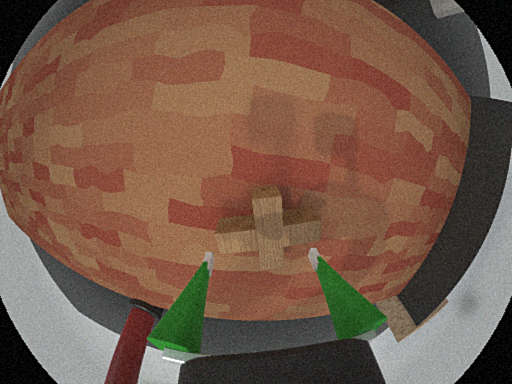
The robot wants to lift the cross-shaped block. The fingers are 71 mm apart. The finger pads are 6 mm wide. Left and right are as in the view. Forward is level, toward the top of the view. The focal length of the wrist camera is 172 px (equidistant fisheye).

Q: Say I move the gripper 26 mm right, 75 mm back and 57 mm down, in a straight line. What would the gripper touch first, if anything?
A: Nothing
